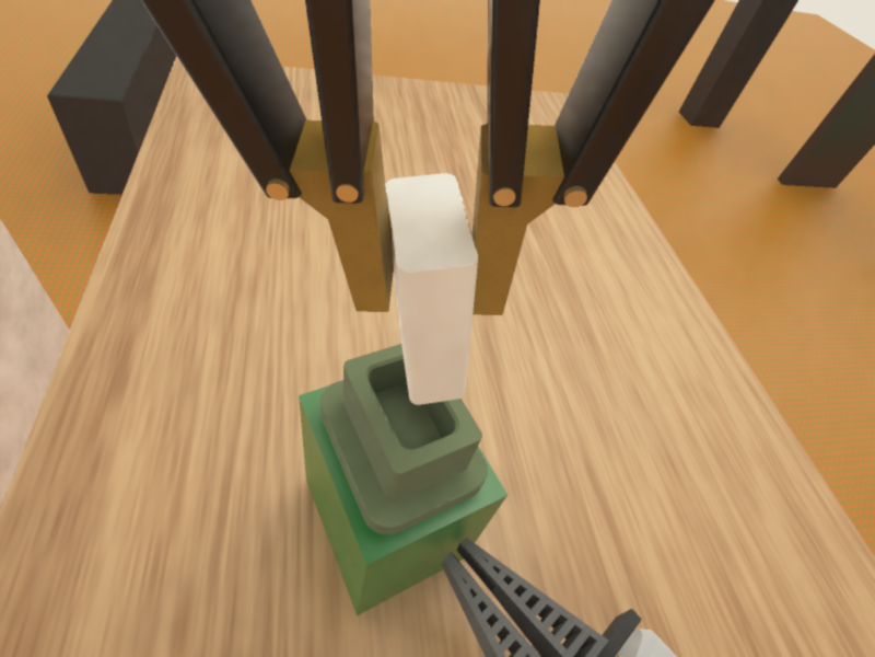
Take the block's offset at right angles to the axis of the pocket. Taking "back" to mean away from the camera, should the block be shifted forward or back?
forward

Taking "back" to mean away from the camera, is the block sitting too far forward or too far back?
too far back

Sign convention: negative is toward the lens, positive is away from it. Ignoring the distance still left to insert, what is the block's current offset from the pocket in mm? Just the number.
6

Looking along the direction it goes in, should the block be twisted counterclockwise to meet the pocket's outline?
Yes.

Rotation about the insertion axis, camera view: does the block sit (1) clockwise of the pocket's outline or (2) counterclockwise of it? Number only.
1

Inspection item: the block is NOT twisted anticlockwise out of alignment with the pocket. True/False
True

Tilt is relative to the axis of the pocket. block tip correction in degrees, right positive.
-8

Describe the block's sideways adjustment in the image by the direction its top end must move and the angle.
Right, 8°

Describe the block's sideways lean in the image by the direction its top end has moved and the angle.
Left, 8°

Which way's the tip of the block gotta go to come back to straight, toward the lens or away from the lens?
Toward

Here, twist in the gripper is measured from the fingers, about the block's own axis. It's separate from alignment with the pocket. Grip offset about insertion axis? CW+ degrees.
-11°

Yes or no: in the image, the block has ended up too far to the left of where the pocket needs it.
No

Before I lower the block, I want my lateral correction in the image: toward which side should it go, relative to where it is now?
The left.
